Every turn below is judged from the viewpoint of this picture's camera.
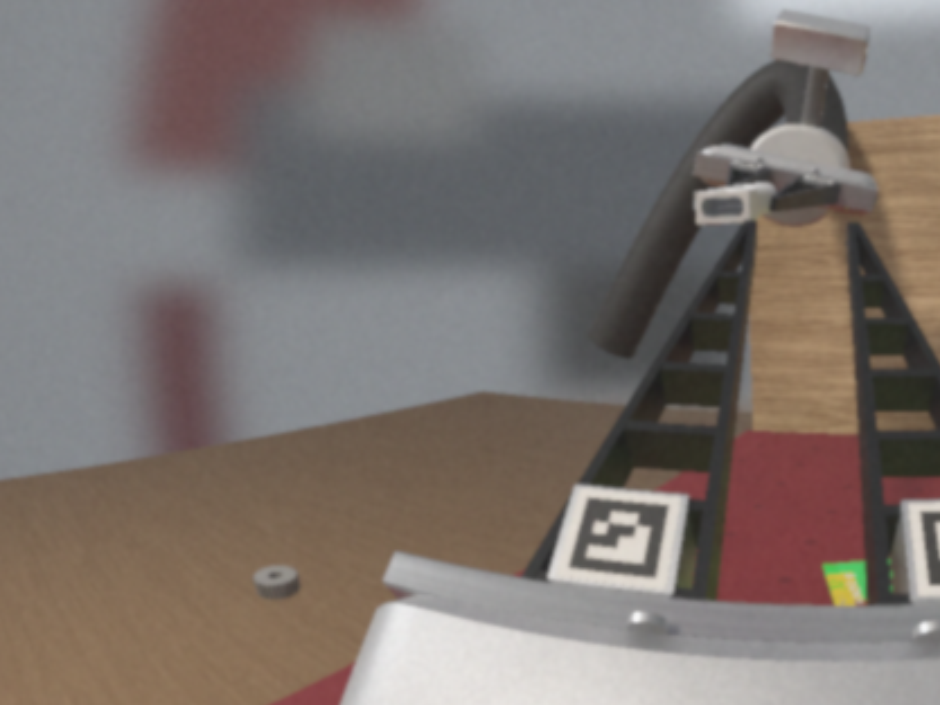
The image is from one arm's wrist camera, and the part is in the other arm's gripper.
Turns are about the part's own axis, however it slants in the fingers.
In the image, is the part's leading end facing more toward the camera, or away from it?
Toward

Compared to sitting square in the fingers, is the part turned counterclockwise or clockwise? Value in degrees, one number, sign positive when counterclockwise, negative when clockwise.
15
